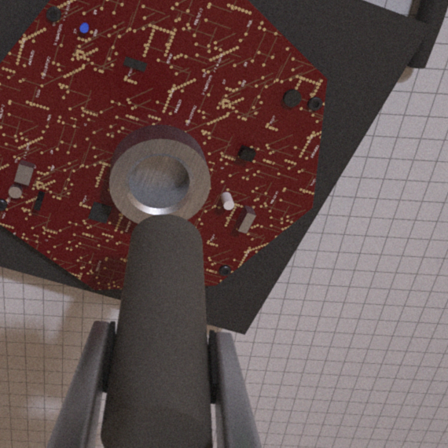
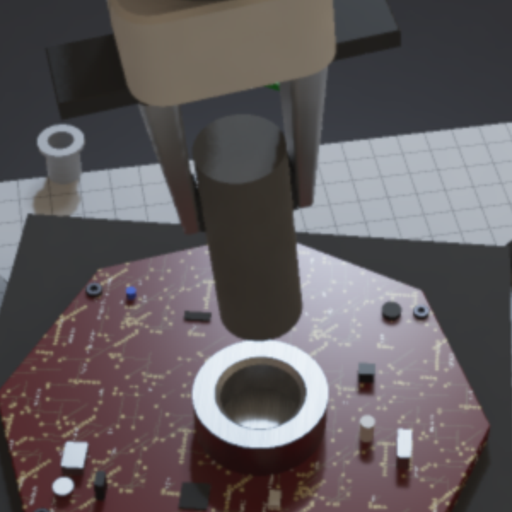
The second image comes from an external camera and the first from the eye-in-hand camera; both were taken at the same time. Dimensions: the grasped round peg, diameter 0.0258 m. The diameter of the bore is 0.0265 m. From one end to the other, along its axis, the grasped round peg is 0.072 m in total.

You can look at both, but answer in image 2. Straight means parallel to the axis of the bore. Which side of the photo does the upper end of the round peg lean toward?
The left.
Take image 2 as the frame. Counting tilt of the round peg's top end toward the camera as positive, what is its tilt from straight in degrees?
4°
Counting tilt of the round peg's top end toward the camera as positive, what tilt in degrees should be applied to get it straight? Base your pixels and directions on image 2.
-4°
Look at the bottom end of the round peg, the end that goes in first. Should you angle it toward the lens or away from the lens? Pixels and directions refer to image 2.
toward
